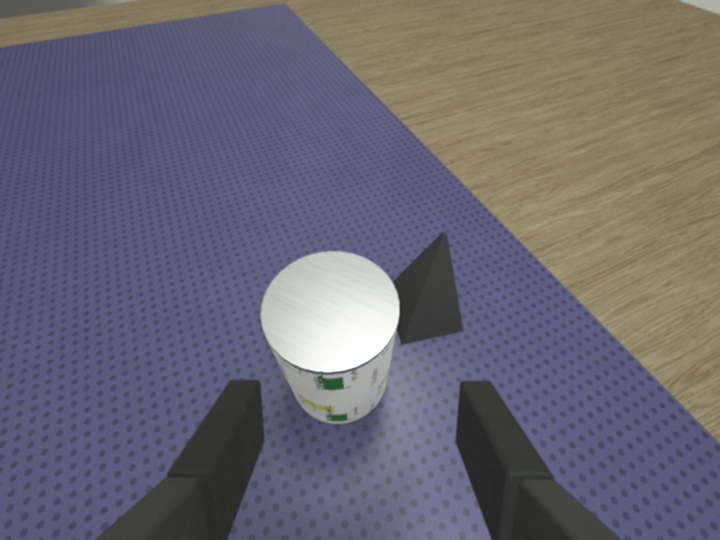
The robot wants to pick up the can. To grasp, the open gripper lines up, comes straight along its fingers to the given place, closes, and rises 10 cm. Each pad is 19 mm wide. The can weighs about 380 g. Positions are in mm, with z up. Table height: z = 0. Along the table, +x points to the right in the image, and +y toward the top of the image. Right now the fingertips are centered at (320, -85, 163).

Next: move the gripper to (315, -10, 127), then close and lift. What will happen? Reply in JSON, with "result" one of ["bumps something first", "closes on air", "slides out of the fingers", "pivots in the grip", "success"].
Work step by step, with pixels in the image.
Open fingertips: (292, 276) and (406, 276)
Their height above the table: 127 mm
Way in: clear.
Between the pads: nothing. They close 13 mm to the side of it.
Answer: {"result": "closes on air"}

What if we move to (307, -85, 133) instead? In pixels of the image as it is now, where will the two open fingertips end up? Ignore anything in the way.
(246, 433) and (403, 433)

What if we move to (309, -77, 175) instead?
(218, 372) and (423, 373)

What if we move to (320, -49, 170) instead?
(275, 297) and (444, 297)

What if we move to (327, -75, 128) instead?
(304, 408) and (450, 409)

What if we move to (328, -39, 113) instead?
(316, 341) and (434, 342)

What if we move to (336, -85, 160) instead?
(317, 414) and (506, 415)
